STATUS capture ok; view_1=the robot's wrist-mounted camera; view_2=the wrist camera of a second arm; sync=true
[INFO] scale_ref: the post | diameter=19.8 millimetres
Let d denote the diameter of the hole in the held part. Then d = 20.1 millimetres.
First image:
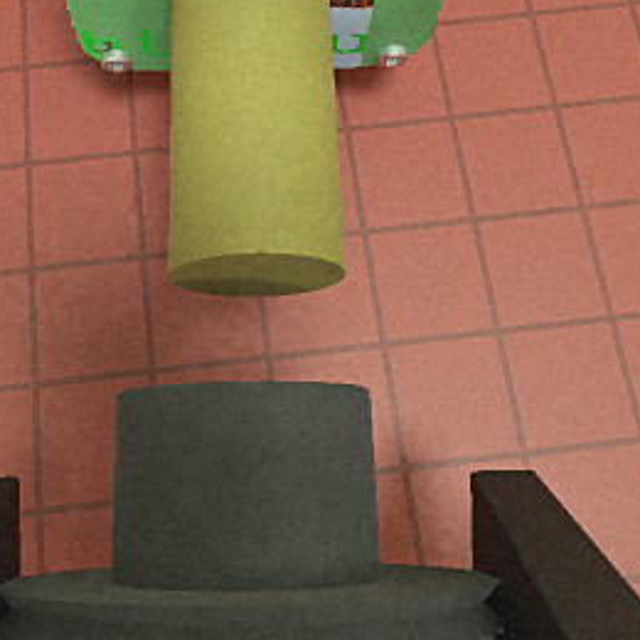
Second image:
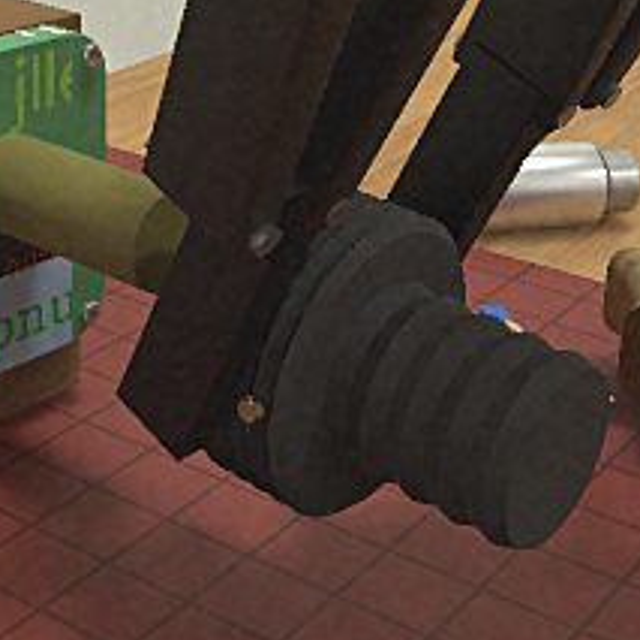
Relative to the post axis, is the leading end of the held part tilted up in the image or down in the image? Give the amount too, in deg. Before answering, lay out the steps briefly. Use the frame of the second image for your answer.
Leading end at (211, 289)
50 mm back along its center line: (453, 407)
If it were straight, that would be at (455, 386)
The difference has a component of 20.8 px down in the image
At about 6.52 px/mm, that's 20.8 / 6.52 = 3.2 mm
Its back end leans asin(3.2 / 50) = 4° that way, so its leading end points up in the image
Final answer: 4 degrees up
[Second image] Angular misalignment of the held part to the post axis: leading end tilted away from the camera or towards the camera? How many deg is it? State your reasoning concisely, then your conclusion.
If it were straight, the held part would be seen about 53° from end-on
It's seen about 56° from end-on
Its back end leans 56 - 53 = 3° away from the camera, so its leading end points towards the camera
Final answer: 3 degrees towards
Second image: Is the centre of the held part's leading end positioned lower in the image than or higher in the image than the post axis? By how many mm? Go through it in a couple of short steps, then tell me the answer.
Leading end at (211, 289), post at (170, 242)
Gap along the axis ≈ 11.6 mm
Pushed straight on, it lands at (163, 269)
Its miss has a component of 28.0 px down in the image
Scale that way ≈ 5.55 px/mm
Offset = 28.0 / 5.55 = 5.0 mm
Final answer: 5.0 mm lower
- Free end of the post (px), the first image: (257, 276)
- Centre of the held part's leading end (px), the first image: (242, 391)
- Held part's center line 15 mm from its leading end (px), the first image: (245, 539)
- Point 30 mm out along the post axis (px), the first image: (264, 575)
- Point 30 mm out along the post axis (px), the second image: (301, 292)
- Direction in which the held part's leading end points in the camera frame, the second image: [-0.69, -0.27, 0.67]
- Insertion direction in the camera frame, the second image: [-0.69, -0.20, 0.70]
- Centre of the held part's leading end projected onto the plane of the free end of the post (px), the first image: (241, 287)
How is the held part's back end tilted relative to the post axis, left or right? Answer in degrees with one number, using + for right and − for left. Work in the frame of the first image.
0
